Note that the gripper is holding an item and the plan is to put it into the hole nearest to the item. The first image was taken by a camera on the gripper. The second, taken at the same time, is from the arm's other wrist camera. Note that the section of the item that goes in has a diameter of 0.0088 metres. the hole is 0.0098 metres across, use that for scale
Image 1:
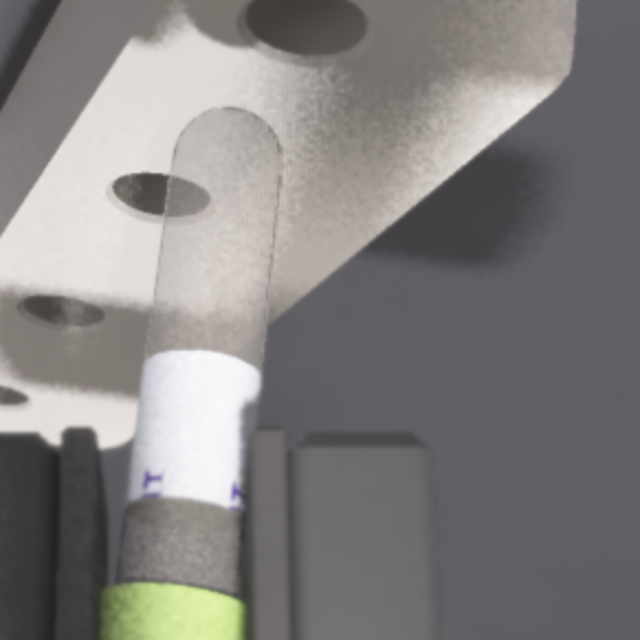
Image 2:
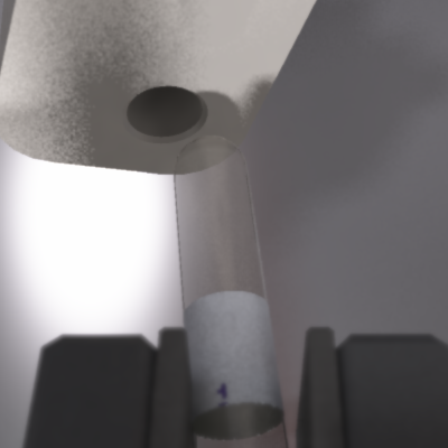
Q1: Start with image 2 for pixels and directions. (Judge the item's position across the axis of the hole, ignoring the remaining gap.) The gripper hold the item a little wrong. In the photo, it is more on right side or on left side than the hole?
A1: Right side

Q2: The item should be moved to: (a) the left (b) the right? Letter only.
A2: a

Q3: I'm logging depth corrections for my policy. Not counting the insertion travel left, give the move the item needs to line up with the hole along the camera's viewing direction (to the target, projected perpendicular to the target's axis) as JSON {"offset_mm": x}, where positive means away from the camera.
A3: {"offset_mm": 2.0}

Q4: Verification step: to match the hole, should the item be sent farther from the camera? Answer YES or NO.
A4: YES

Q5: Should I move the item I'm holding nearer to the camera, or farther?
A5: I should move it farther.
